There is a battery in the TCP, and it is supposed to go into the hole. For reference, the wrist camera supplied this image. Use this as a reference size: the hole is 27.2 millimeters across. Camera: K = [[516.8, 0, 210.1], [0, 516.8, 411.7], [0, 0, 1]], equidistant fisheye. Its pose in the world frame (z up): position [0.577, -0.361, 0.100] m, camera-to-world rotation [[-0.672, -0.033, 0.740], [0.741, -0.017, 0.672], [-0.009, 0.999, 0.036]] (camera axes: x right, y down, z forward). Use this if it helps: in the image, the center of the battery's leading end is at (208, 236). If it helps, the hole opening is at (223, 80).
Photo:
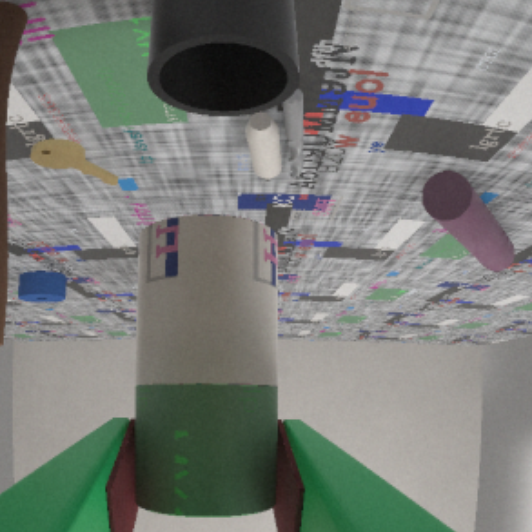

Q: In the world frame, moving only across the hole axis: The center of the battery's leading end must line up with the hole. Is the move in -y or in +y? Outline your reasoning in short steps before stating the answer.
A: Move right ≈ 2.8 mm, along [-0.68, 0.74, 0.00]
Move away from the camera ≈ 1.6 mm, along [0.74, 0.68, 0.00]
y: 2.8 × 0.74 + 1.6 × 0.68 = 3.2 mm
Answer: +y
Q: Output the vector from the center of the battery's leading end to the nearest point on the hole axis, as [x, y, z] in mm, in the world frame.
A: [-0.7, 3.1, 0.0]
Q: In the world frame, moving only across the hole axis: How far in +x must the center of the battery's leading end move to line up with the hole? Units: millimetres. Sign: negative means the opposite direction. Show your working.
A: Move right ≈ 2.8 mm, along [-0.68, 0.74, 0.00]
Move away from the camera ≈ 1.6 mm, along [0.74, 0.68, 0.00]
x: 2.8 × -0.68 + 1.6 × 0.74 = -0.7 mm
Answer: -0.7
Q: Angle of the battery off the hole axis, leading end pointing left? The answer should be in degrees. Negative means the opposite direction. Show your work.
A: Leading end at (208, 236)
50 mm back along its center line: (205, 503)
If it were straight, that would be at (205, 502)
The difference has a component of 0.0 px right
At about 5.38 px/mm, that's 0.0 / 5.38 = 0.0 mm
Its back end leans asin(0.0 / 50) = 0° that way
Answer: 0
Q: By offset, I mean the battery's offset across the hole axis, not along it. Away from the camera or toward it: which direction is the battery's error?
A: Toward the camera.
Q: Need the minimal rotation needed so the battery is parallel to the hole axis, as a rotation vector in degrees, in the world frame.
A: [-1, 1, 0]
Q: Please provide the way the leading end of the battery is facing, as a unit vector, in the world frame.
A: [0.01, 0.01, -1.00]
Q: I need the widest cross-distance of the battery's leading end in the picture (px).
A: 138
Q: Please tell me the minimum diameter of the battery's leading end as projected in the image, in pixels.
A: 43
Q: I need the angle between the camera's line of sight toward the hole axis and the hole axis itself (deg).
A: 55
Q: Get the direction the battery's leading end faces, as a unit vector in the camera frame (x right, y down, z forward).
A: [0.01, -1.00, -0.02]
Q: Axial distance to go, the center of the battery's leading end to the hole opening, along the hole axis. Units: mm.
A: 37.2 mm
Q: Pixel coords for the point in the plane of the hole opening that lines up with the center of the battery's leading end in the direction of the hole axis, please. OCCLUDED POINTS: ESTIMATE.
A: (210, 76)
